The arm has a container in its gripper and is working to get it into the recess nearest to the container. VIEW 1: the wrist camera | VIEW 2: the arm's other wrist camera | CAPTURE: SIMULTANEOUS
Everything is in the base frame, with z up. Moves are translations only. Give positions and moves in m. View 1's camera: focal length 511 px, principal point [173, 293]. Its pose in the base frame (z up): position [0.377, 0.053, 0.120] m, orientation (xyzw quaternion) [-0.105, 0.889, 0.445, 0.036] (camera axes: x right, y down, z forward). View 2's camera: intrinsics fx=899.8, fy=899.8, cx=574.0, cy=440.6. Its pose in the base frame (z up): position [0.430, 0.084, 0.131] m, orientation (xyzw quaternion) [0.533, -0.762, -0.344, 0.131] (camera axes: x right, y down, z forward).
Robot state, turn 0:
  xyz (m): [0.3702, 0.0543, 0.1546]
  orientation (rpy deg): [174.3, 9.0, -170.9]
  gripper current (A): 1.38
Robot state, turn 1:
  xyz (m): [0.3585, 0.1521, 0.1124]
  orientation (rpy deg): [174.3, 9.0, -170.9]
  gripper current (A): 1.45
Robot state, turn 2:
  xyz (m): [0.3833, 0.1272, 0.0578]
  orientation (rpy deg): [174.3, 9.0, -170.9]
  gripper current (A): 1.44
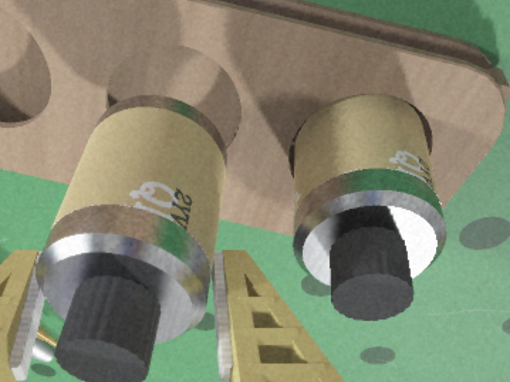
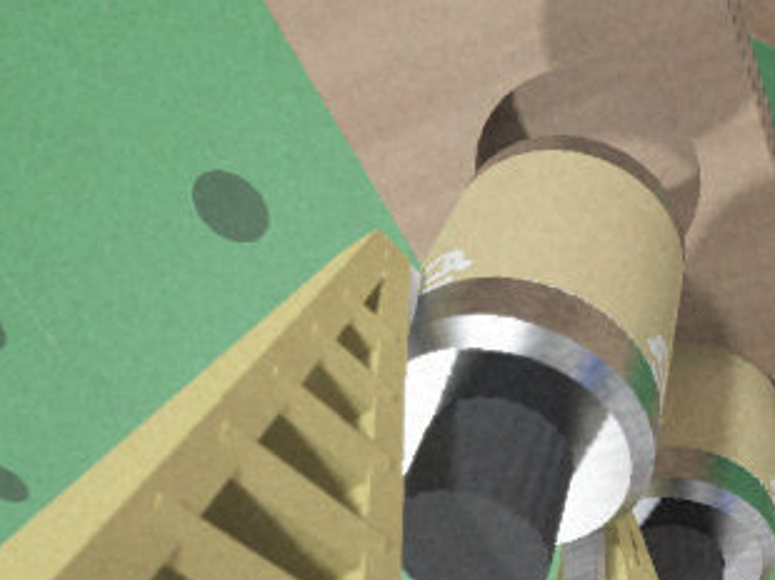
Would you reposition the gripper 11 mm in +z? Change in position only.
[0.0000, 0.0000, 0.0110]
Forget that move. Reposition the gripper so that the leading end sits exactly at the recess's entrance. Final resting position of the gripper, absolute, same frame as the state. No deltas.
[0.3831, 0.1283, 0.0407]
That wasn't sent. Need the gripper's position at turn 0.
[0.3702, 0.0543, 0.1546]
